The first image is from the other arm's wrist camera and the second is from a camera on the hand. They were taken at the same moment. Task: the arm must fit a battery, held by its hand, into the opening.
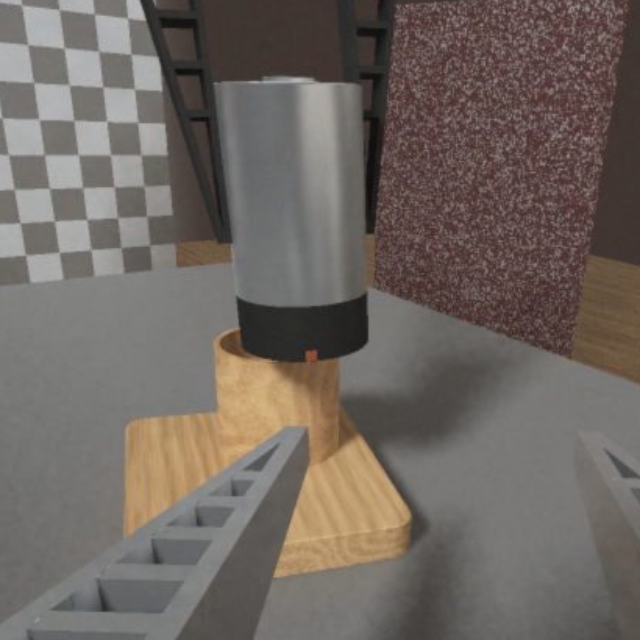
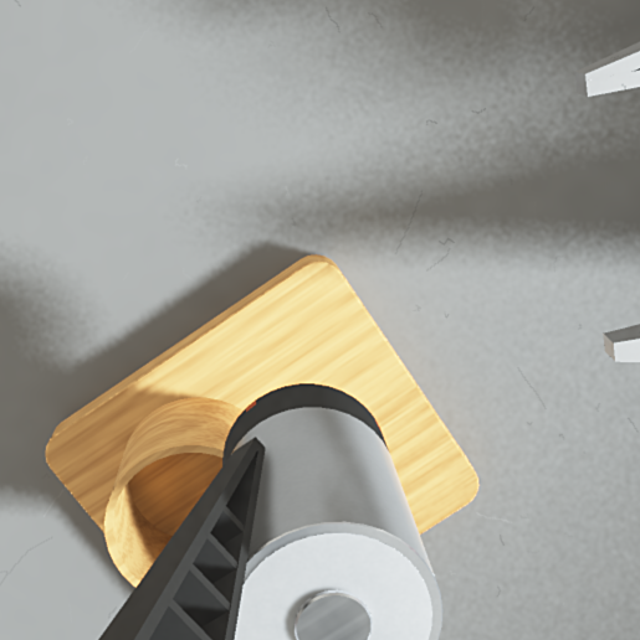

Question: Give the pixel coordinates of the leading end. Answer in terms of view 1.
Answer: (305, 341)

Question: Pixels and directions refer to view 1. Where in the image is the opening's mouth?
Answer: (277, 341)

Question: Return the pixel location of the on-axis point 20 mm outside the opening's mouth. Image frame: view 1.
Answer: (276, 276)

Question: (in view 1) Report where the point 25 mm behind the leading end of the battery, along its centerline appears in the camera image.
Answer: (299, 244)

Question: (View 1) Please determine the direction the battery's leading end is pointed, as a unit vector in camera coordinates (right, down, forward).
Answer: [-0.01, 0.91, 0.42]

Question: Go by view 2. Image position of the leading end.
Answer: (305, 459)

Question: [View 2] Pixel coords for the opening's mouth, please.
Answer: (193, 527)

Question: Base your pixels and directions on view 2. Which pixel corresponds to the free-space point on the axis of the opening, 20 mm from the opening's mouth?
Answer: (189, 569)

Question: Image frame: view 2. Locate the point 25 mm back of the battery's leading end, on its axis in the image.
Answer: (314, 514)

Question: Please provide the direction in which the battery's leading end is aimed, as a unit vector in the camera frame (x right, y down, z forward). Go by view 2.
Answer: [-0.10, -0.35, 0.93]

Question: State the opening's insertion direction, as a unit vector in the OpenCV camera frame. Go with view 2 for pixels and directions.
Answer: [-0.08, -0.29, 0.95]

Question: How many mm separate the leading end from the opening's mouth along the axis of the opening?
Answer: 10 mm

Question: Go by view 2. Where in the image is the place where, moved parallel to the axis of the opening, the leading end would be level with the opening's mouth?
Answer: (302, 443)

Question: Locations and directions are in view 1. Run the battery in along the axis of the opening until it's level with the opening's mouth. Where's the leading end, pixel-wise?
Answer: (305, 376)

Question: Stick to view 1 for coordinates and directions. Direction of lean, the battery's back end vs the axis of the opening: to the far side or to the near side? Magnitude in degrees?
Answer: 1° to the far side

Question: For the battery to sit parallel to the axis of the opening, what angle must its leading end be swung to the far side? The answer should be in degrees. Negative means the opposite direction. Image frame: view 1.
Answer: 1

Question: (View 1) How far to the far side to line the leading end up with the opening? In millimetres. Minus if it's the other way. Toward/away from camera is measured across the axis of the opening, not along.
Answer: 29

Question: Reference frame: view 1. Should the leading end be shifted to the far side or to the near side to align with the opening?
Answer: far side

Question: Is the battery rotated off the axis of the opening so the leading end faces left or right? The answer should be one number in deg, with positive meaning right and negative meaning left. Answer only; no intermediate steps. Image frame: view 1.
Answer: 3
